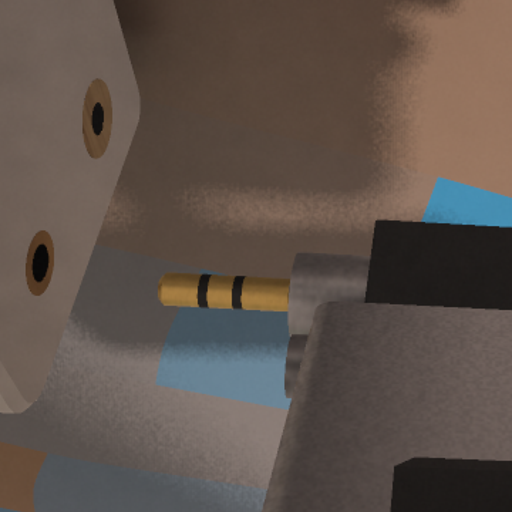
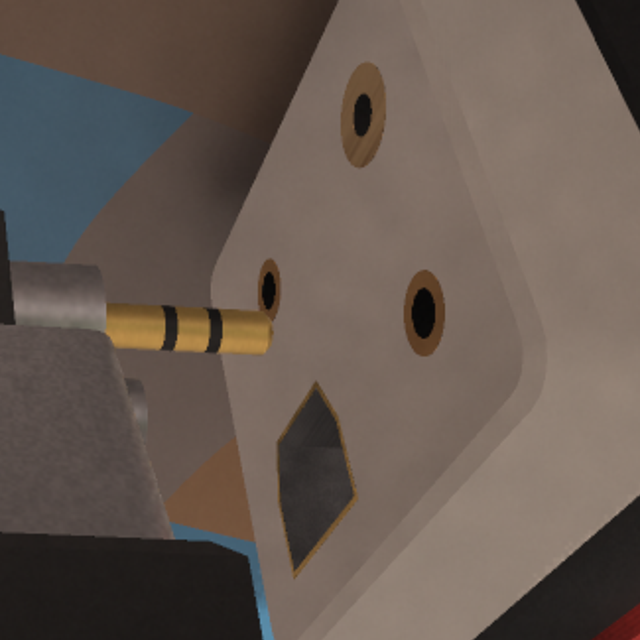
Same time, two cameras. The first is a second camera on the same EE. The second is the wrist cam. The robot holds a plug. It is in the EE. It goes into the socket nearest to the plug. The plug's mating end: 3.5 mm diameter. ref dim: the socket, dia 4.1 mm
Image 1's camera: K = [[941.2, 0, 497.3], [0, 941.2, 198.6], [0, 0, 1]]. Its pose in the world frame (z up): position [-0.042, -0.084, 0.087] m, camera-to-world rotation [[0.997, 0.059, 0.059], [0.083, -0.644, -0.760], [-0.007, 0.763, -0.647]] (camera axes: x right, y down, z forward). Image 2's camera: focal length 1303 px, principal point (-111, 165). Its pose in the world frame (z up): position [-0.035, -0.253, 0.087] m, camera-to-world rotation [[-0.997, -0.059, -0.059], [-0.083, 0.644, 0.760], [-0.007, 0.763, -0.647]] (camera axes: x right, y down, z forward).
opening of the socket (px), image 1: (40, 263)
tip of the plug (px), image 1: (161, 288)
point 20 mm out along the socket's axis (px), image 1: (231, 273)
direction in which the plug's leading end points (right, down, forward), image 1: [-1.00, -0.06, -0.06]
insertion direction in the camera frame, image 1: [-1.00, -0.06, -0.06]
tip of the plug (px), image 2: (267, 333)
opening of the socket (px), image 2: (424, 313)
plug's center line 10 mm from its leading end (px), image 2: (142, 326)
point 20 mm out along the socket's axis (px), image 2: (180, 300)
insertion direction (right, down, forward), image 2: [1.00, 0.06, 0.06]
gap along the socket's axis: 13 mm
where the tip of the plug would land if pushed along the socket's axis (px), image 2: (431, 341)
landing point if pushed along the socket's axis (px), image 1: (31, 281)

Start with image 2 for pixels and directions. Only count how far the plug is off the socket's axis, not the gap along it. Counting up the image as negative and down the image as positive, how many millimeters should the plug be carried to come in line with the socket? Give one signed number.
-2 mm

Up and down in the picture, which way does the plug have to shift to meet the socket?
Up

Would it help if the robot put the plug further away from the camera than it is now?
Yes

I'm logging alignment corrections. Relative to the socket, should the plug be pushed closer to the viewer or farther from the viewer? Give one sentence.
It should be pushed farther from the viewer.

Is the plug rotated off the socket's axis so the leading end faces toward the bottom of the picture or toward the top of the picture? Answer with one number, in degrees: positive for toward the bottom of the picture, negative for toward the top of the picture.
0
